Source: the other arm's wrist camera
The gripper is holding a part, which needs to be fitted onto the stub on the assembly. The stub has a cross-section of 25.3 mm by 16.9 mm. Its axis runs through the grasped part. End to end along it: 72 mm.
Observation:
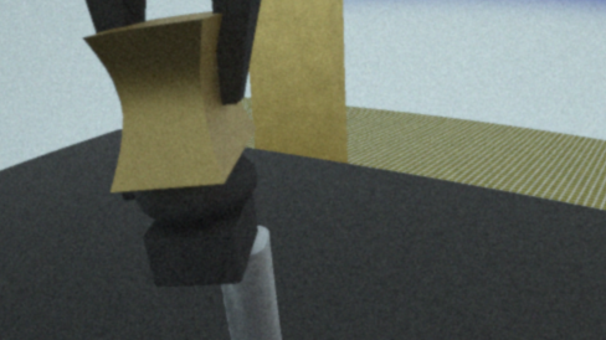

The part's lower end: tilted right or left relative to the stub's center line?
Right
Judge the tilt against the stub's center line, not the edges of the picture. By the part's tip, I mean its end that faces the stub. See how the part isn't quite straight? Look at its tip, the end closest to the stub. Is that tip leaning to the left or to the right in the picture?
Right
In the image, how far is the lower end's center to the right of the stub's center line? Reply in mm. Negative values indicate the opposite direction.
-11.5
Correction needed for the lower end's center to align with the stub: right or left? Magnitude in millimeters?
11.5 mm right
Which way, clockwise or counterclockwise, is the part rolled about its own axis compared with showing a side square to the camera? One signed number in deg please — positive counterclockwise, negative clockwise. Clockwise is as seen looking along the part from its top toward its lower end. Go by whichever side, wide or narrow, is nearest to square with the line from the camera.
-18
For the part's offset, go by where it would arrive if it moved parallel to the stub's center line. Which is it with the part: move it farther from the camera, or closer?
Move it farther from the camera, 15.4 mm.
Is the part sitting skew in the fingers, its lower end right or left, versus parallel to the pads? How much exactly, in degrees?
3° right
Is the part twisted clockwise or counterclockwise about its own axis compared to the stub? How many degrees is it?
0°
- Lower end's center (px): [209, 256]
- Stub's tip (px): [242, 240]
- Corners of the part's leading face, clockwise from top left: [184, 233], [259, 229], [241, 284], [153, 287]
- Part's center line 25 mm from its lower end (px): [195, 180]
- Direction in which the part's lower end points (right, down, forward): [0.04, 0.90, 0.43]
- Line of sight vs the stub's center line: 65°
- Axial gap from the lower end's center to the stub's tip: 3.3 mm
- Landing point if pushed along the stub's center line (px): [211, 265]
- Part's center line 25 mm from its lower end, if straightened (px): [198, 179]
